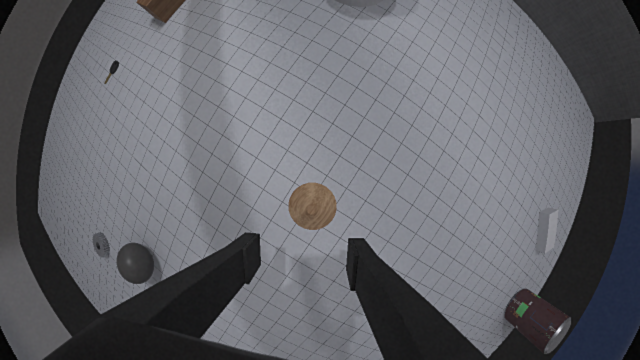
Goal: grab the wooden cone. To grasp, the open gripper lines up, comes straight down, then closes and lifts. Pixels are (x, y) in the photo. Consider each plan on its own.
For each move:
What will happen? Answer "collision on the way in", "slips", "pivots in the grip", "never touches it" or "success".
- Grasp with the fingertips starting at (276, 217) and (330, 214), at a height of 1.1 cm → slips
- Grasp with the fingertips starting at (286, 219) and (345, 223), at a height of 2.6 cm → never touches it
